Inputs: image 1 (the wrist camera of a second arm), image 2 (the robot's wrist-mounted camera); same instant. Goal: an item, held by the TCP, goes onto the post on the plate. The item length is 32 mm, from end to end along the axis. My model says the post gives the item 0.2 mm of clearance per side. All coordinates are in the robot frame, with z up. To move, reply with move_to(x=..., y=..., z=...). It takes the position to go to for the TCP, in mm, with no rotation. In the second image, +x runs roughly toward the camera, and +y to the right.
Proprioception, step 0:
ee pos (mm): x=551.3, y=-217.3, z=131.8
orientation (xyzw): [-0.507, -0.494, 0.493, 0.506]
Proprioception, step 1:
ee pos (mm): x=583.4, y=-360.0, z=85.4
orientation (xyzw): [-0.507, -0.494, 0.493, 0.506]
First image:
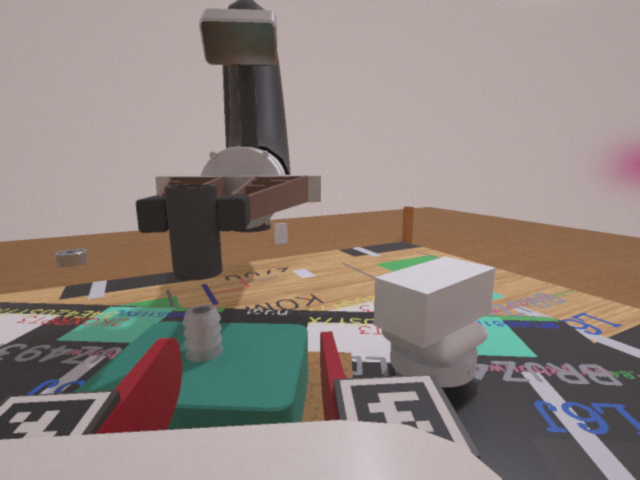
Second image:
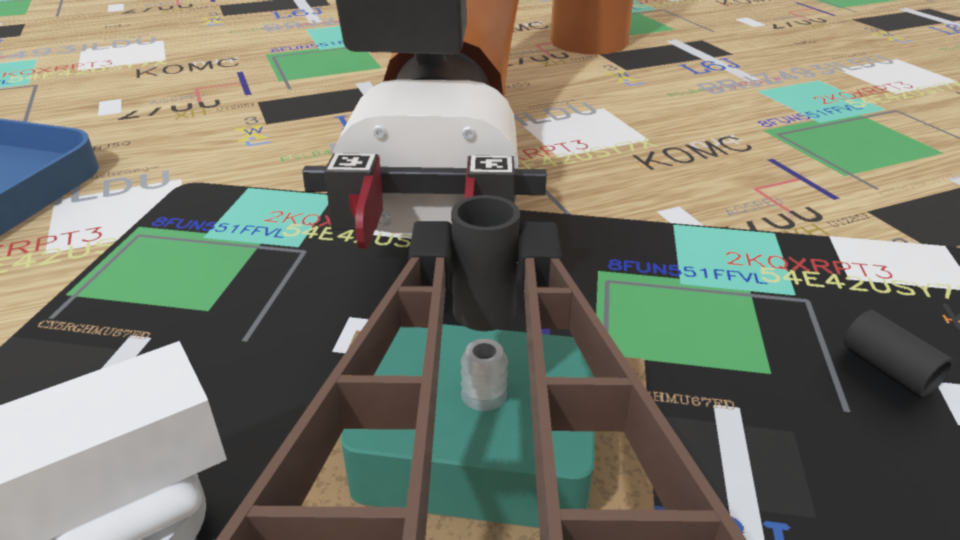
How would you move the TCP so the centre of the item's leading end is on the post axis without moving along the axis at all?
move_to(x=583.5, y=-359.9, z=85.4)

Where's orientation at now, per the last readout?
[-0.507, -0.494, 0.493, 0.506]
